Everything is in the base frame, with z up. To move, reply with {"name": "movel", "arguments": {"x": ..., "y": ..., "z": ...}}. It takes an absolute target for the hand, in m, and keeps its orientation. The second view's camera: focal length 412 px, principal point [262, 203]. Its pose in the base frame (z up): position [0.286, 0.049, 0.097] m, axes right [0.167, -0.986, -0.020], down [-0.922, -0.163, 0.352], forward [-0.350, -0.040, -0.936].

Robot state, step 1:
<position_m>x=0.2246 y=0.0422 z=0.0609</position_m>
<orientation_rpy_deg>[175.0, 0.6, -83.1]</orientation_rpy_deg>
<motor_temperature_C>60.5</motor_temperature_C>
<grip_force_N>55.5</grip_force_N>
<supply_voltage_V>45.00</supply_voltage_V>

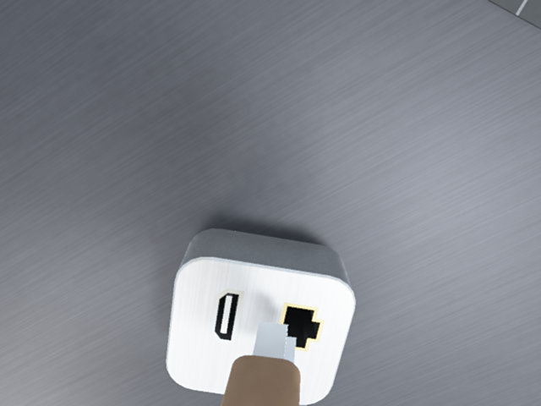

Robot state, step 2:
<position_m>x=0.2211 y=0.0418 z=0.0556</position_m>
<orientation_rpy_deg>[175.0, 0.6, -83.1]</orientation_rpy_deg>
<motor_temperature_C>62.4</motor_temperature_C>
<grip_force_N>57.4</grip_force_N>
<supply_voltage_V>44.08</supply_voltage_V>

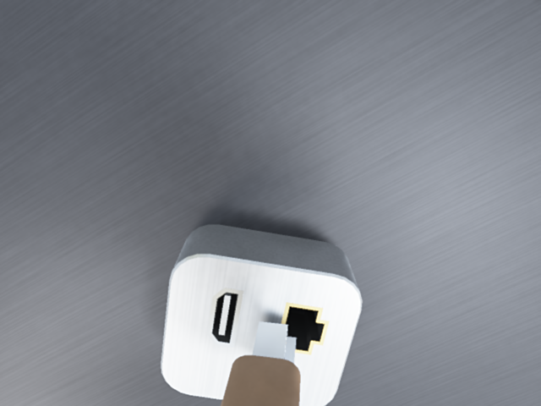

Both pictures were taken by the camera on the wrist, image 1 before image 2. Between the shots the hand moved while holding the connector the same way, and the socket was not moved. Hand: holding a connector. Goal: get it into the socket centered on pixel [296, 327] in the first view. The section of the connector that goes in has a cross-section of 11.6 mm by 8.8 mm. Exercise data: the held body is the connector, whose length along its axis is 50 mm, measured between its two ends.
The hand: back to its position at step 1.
{"name": "movel", "arguments": {"x": 0.2246, "y": 0.0422, "z": 0.0609}}

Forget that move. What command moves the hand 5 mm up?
{"name": "movel", "arguments": {"x": 0.2211, "y": 0.0418, "z": 0.0606}}
